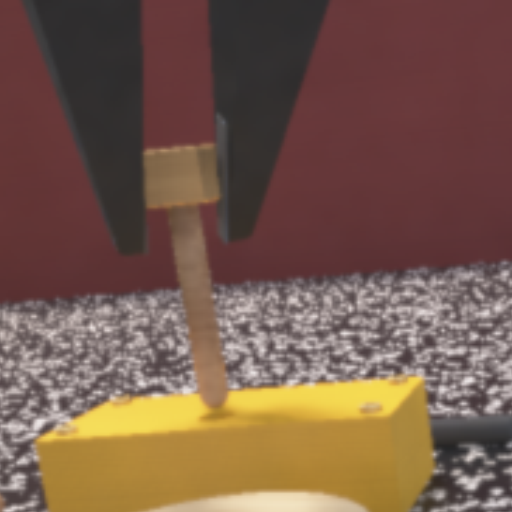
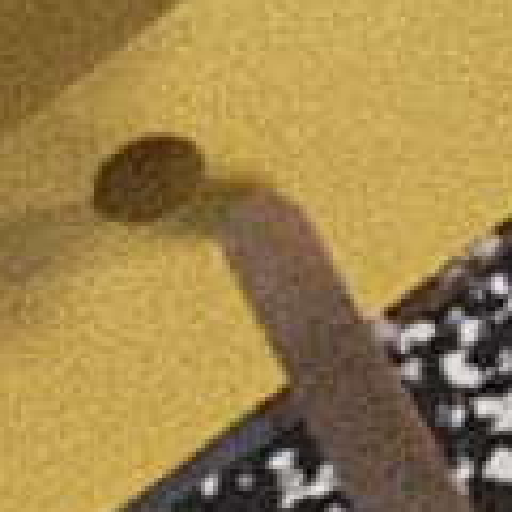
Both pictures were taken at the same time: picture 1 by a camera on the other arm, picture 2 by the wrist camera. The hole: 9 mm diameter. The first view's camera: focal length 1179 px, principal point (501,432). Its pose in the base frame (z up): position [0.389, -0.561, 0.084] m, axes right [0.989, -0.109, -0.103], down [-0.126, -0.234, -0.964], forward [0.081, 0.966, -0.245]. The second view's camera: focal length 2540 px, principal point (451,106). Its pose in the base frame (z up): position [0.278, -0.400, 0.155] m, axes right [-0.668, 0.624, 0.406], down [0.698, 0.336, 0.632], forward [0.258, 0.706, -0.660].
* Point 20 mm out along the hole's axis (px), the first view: (202,334)
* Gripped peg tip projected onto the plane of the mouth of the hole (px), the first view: (216,408)
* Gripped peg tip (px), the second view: (251,209)
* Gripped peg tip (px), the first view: (216,407)
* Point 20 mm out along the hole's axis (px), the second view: (243,368)
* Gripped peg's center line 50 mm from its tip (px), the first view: (182,203)
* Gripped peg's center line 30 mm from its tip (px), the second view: (404,496)
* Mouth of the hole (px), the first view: (216,416)

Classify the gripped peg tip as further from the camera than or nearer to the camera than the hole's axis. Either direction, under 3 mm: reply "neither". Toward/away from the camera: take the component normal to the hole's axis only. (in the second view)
Further
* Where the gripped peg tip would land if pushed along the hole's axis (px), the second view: (250,208)
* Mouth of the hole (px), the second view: (148,179)
